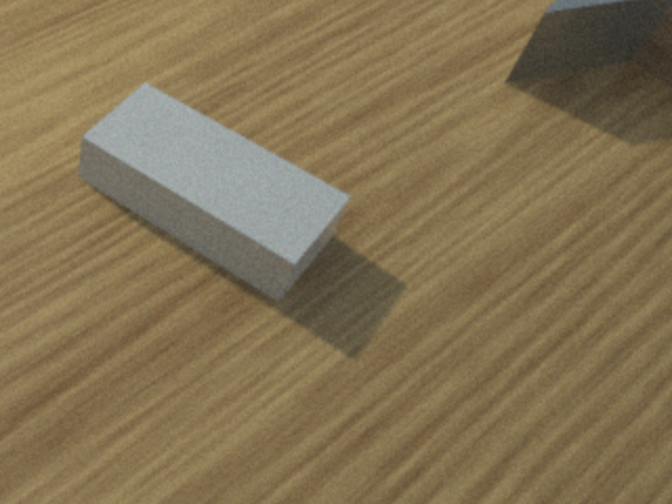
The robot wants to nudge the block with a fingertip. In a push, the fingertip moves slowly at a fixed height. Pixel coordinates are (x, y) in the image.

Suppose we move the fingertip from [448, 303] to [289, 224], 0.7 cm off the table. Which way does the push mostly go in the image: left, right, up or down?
left

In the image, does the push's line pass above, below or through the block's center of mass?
Through it

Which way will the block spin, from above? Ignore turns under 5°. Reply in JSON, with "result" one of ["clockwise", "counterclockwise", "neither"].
{"result": "neither"}
